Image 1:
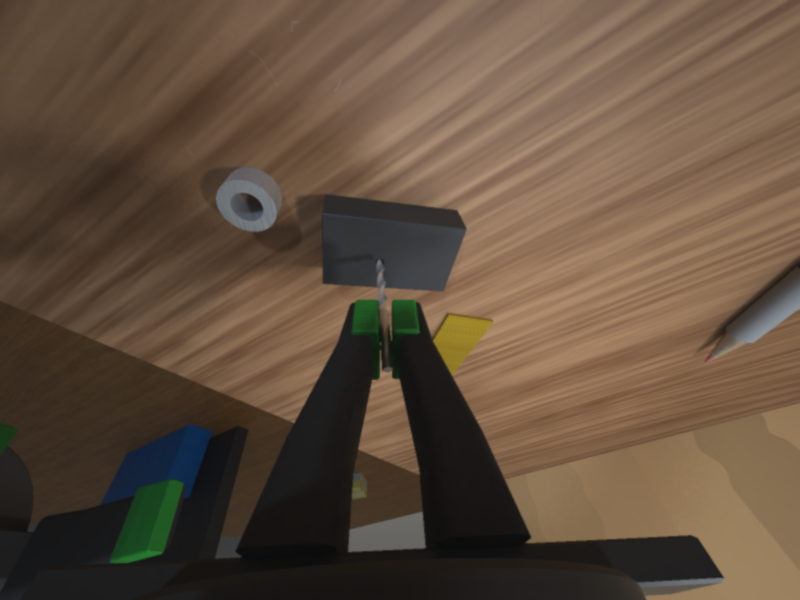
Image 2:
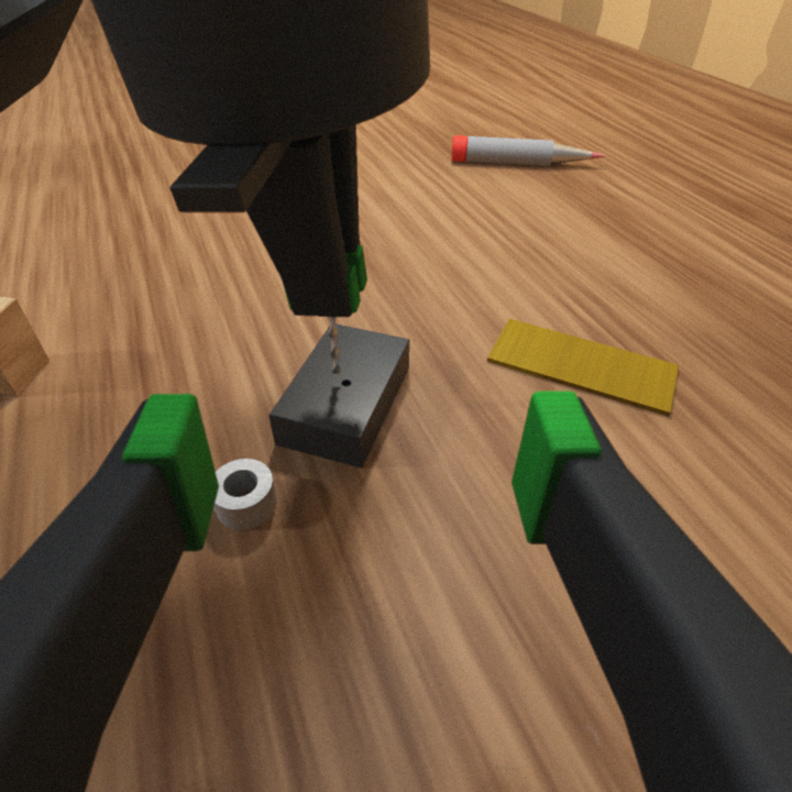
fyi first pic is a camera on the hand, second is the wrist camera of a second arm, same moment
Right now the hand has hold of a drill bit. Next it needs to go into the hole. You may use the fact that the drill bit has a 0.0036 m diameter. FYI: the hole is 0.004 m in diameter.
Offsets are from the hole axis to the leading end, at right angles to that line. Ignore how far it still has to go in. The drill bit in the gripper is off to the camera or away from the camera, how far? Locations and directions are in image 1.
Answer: To the camera, 3.6 mm.
